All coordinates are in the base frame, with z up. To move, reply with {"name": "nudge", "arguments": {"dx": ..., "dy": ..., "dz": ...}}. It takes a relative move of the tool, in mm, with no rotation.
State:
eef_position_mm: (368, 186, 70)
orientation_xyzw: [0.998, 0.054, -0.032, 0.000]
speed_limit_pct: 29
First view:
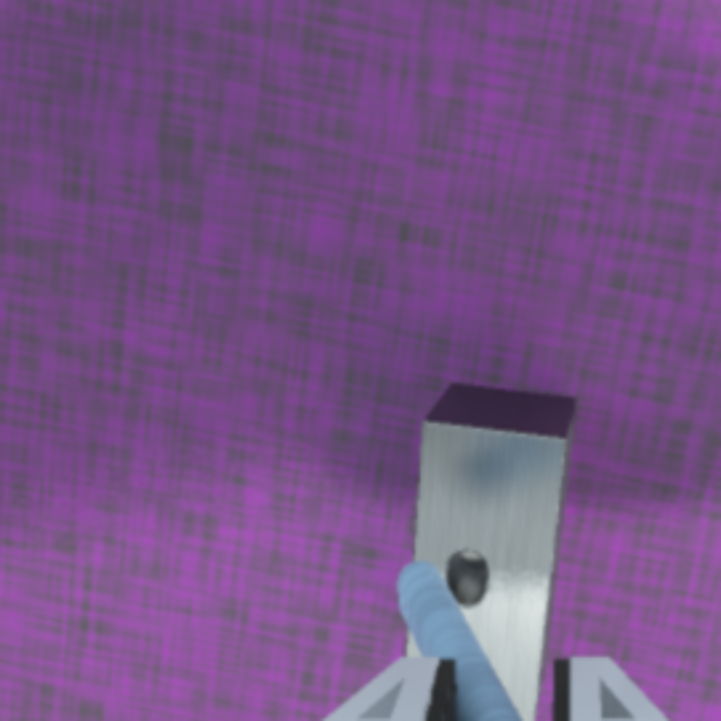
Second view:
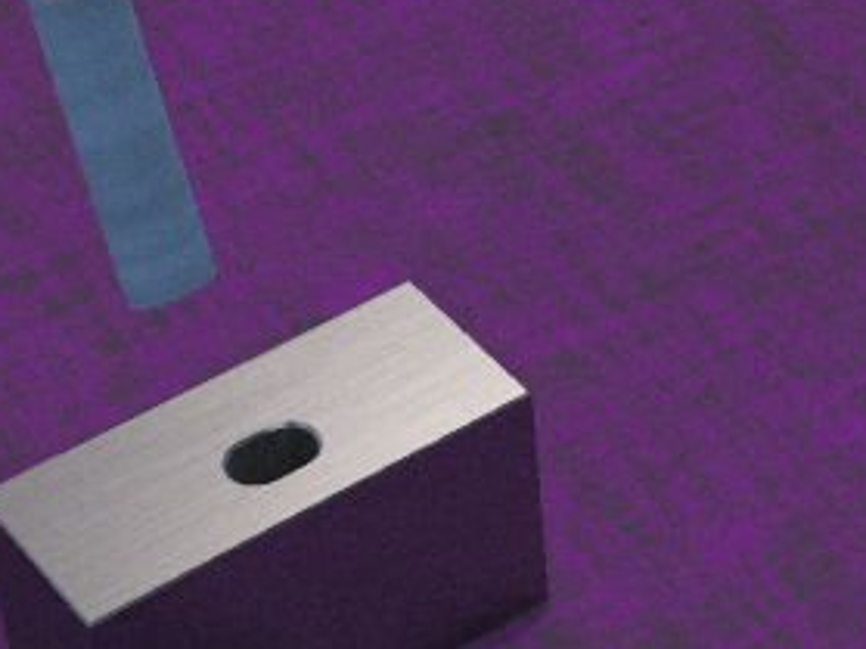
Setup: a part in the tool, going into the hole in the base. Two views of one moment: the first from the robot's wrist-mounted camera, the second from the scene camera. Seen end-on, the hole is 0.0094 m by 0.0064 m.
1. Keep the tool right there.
{"name": "nudge", "arguments": {"dx": 0, "dy": 0, "dz": 0}}

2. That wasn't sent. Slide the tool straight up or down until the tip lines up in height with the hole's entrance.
{"name": "nudge", "arguments": {"dx": 0, "dy": 0, "dz": -28}}
